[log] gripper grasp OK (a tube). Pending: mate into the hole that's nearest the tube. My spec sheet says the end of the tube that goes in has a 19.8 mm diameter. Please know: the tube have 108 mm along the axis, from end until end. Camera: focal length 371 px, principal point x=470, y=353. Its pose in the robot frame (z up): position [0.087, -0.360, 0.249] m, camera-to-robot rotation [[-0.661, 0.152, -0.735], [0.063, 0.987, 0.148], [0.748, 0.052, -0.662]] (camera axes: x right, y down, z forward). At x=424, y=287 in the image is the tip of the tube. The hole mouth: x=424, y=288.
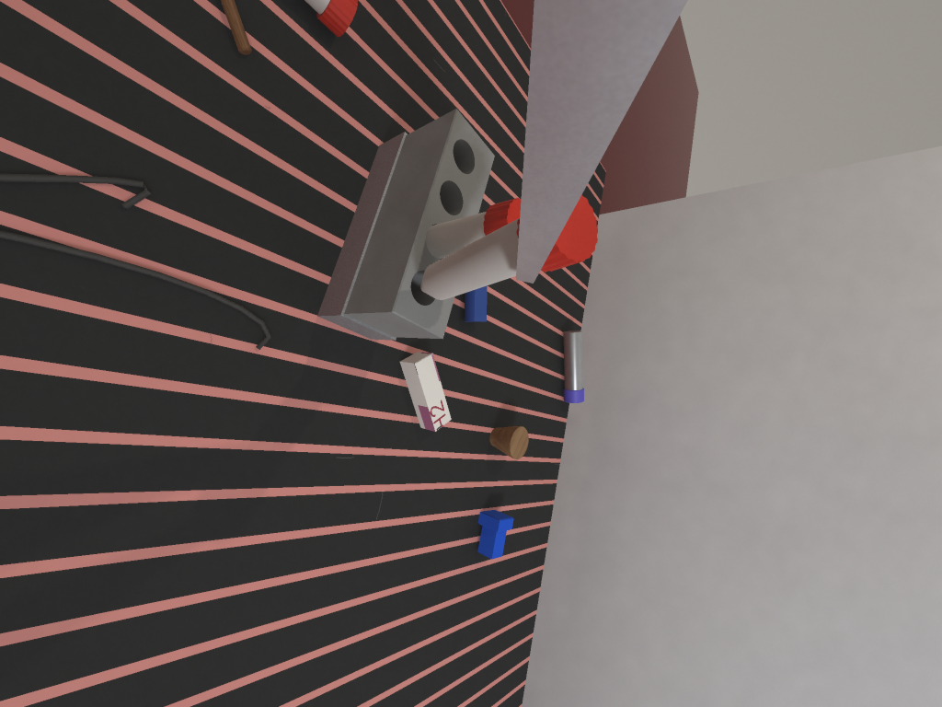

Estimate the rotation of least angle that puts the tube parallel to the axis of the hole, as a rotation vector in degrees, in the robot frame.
[-8, -13, 0]
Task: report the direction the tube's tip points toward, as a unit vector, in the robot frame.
[-0.23, 0.13, -0.96]
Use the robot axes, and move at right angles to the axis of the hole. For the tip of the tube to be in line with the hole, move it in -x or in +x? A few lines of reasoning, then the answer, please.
Move down in the image ≈ 0.1 mm, along [-0.05, 1.00, 0.00]
Move away from the camera ≈ 4.5 mm, along [-1.00, -0.05, 0.00]
x: 0.1 × -0.05 + 4.5 × -1.0 = -4.5 mm
Answer: -x
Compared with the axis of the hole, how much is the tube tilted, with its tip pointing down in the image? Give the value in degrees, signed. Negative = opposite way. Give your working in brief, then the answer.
Tip at x=424, y=287
50 mm back along its center line: x=474, y=266
If it were straight, that would be at x=493, y=281
The difference has a component of 15.8 px up in the image
At about 2.17 px/mm, that's 15.8 / 2.17 = 7.3 mm
Its tail end leans asin(7.3 / 50) = 8° that way, so its tip points down in the image
Answer: 8
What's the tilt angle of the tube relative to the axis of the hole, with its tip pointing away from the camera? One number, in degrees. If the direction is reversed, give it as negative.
13
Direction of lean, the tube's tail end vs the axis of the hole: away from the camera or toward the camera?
toward
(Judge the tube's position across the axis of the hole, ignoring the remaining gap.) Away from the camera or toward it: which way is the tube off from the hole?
toward
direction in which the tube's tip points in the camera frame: [-0.56, 0.05, 0.83]
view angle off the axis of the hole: 42 degrees
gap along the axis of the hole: 5.2 mm
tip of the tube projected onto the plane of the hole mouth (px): x=418, y=288
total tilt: 16 degrees
